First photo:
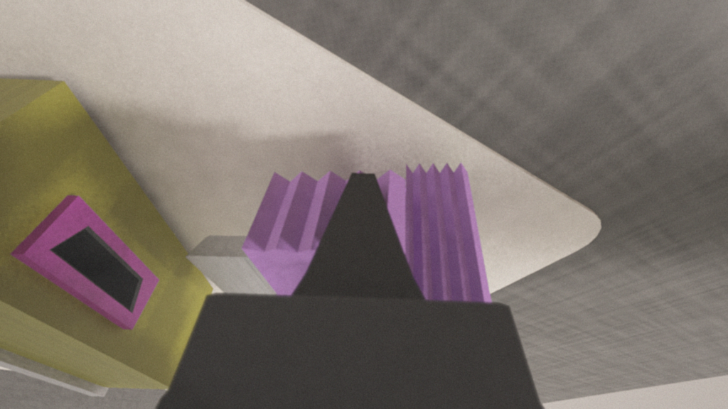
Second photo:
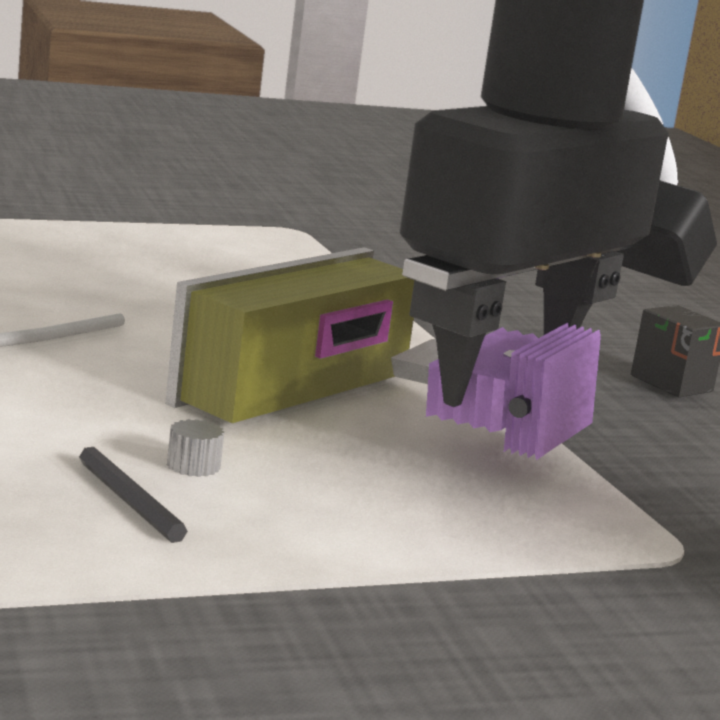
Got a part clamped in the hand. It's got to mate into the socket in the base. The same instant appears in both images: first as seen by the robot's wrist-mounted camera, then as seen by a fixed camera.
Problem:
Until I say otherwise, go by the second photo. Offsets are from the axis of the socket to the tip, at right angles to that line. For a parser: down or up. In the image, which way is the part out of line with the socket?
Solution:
down
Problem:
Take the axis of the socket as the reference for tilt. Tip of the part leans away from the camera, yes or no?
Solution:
No
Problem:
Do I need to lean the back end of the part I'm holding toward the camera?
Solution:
Yes.
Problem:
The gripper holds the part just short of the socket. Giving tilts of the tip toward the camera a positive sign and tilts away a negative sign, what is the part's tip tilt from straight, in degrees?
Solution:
+6°
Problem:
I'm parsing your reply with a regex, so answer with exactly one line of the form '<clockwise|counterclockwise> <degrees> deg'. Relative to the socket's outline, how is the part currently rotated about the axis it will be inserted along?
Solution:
counterclockwise 2 deg
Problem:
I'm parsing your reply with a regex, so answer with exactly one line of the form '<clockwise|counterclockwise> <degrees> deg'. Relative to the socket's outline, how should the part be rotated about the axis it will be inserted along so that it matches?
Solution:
clockwise 2 deg
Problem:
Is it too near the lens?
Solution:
Yes
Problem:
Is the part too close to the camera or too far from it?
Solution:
Too close
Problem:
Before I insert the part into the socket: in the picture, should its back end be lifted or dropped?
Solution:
Dropped
